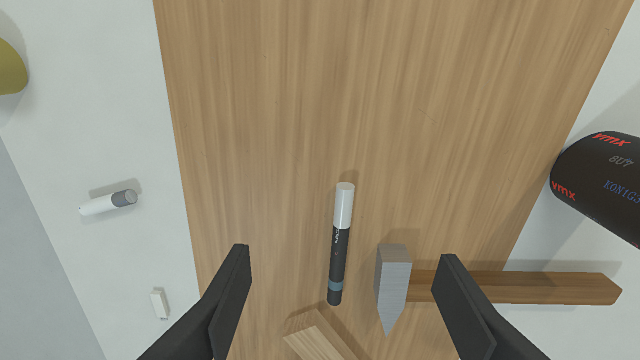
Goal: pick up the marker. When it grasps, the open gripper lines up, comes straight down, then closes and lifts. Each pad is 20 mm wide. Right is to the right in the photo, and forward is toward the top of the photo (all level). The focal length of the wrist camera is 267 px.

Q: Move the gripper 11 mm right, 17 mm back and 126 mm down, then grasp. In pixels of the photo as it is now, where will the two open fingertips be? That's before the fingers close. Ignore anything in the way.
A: (303, 176) and (392, 180)

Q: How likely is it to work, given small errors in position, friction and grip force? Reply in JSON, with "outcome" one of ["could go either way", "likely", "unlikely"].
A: {"outcome": "could go either way"}
